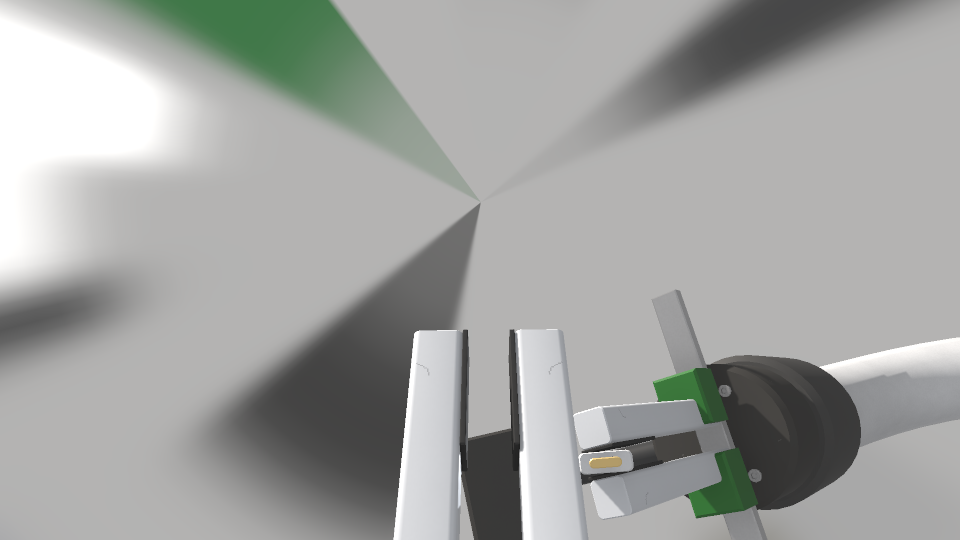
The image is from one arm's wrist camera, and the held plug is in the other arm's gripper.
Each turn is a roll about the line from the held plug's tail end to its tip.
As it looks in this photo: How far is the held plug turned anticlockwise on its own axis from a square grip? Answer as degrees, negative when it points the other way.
-8
